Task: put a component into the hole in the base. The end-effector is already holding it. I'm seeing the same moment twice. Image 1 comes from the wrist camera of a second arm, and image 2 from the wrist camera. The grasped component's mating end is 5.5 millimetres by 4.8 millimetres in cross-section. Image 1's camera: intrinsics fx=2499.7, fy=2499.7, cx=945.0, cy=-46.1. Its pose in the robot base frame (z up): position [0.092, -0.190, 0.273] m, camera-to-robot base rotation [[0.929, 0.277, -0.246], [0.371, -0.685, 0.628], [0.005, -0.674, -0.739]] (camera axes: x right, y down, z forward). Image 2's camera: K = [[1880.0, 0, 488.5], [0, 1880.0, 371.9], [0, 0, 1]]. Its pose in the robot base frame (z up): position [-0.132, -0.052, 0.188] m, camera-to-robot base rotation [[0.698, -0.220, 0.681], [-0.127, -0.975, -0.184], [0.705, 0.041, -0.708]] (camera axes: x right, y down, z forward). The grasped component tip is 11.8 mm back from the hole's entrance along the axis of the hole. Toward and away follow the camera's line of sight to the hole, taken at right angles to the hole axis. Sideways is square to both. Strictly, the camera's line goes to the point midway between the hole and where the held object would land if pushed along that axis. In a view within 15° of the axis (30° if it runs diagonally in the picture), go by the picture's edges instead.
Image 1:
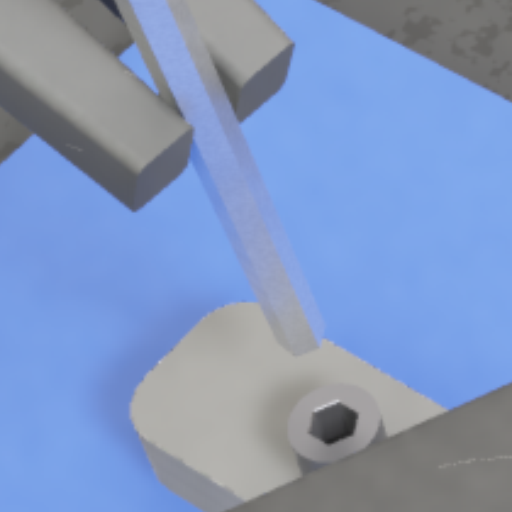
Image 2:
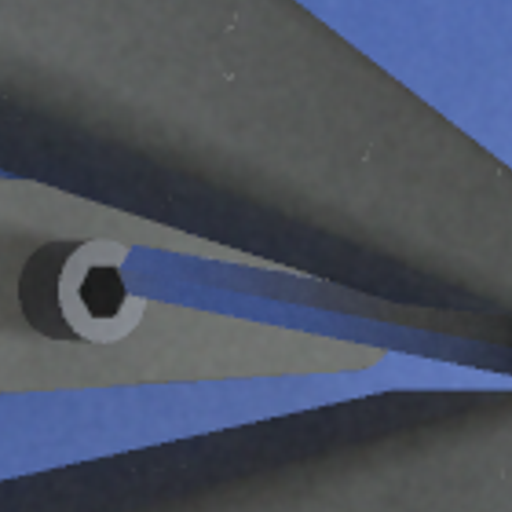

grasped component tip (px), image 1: [302, 335]
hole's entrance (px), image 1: [333, 422]
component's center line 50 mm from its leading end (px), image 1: [204, 118]
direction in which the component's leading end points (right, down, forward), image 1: [-0.03, 0.54, 0.84]
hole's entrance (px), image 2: [103, 291]
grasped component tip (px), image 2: [139, 269]
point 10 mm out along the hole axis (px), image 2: [161, 292]
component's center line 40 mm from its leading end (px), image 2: [459, 333]
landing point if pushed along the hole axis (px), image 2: [70, 269]
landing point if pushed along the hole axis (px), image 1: [321, 393]
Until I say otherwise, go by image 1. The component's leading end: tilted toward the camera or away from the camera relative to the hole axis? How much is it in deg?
away, 9.3°
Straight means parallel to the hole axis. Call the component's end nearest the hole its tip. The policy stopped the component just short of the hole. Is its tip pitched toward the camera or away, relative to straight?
Its tip is pitched away from the camera.
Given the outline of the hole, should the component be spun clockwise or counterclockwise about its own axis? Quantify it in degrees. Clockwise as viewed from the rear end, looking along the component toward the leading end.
counterclockwise, 4.4°
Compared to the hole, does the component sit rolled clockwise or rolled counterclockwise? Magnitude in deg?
clockwise, 4.4°
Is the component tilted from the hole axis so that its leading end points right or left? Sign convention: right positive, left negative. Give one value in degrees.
2.7
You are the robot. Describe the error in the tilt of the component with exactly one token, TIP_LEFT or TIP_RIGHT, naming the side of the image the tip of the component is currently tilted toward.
TIP_RIGHT
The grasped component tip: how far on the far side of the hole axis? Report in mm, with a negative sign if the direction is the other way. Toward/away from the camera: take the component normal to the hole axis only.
4.4
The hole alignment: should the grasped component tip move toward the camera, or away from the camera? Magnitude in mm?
toward, 4.4 mm
